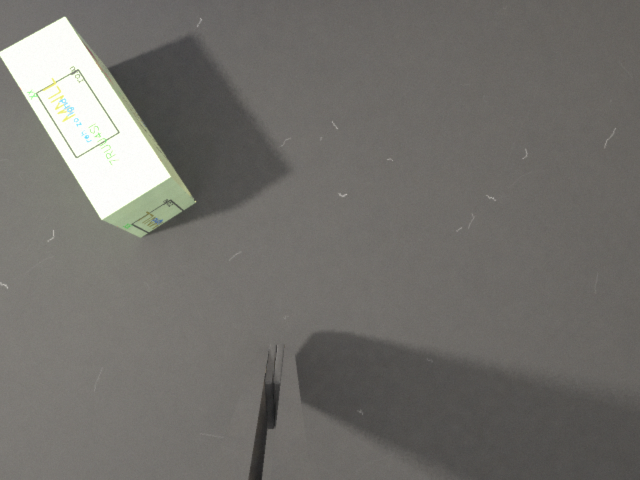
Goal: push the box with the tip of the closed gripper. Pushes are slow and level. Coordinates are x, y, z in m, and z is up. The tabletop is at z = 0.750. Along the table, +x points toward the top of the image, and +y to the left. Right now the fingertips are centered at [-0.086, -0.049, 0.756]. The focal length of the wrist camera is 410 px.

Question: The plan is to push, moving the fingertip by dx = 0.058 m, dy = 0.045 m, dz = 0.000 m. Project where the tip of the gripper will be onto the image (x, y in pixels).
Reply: [145, 183]

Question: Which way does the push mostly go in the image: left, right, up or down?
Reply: up

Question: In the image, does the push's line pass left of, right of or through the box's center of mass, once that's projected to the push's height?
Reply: Through it

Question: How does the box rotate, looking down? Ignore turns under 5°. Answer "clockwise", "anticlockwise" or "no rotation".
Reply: no rotation
